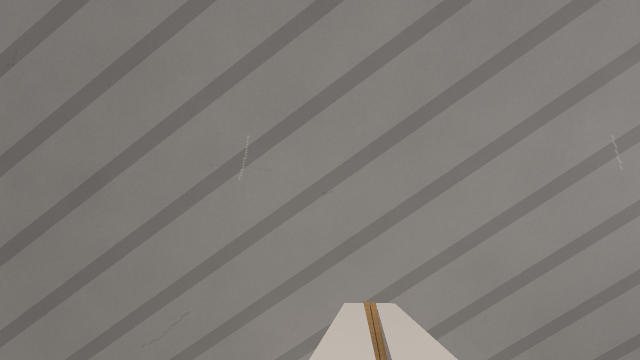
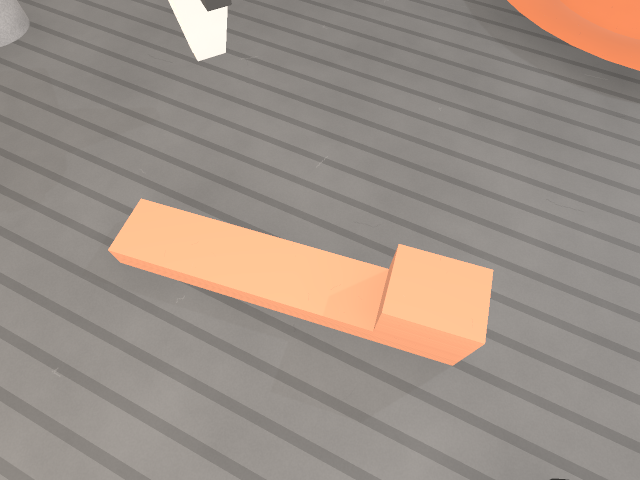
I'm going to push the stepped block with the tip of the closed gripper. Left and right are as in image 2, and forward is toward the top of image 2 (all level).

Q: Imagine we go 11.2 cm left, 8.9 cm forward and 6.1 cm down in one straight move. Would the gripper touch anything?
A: Yes.
